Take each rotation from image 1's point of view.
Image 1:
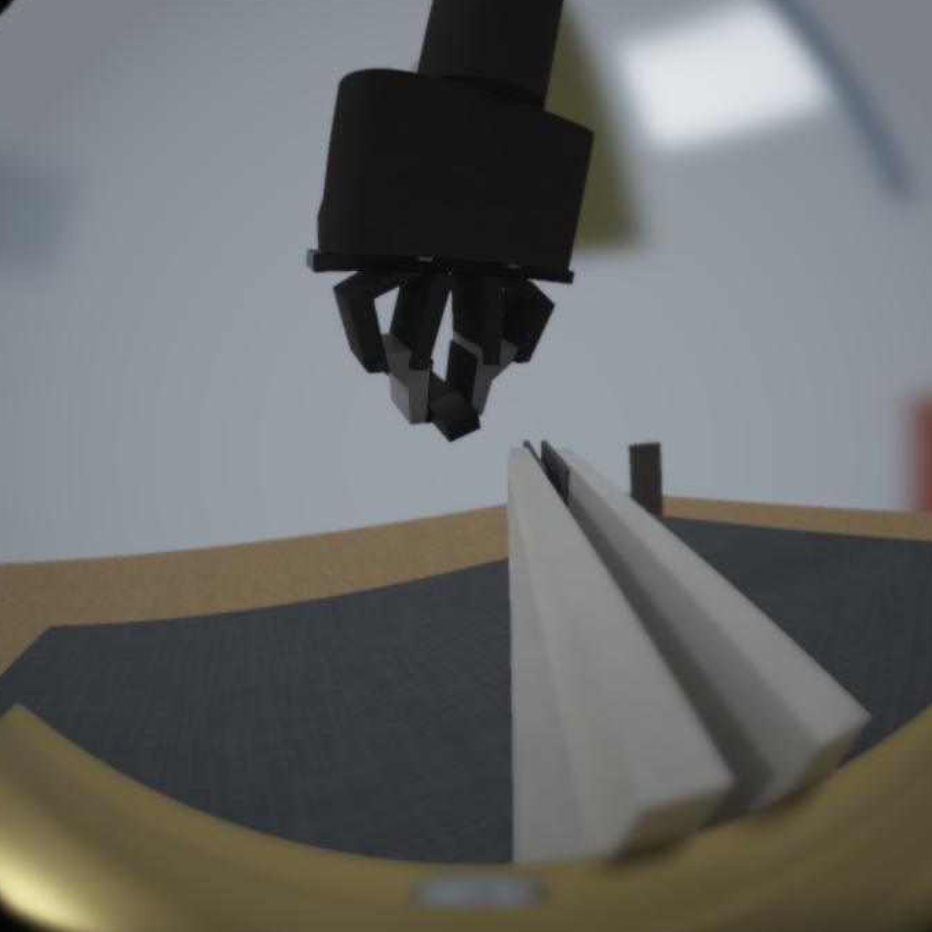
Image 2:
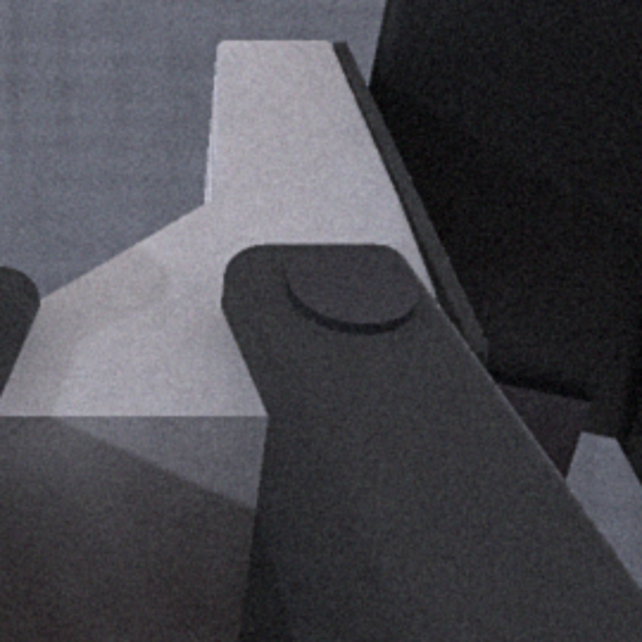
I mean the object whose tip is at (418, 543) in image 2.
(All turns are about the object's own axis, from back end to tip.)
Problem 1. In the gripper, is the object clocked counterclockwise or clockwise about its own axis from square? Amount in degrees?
counterclockwise, 18.4°
